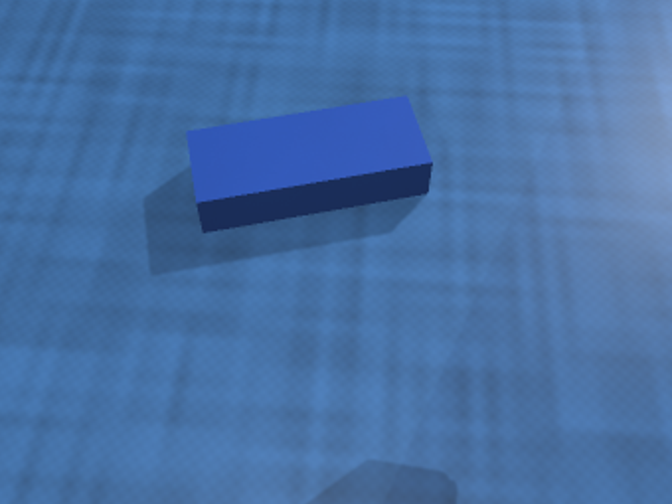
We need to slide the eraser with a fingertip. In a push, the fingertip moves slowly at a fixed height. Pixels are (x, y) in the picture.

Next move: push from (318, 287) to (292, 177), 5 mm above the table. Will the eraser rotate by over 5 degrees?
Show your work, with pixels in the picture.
In the picture, it goes mostly up.
The center of mass is at (307, 162).
The push's line passes left of the center of mass.
Pushing up, left of the center of mass, turns it clockwise.
Answer: Yes.
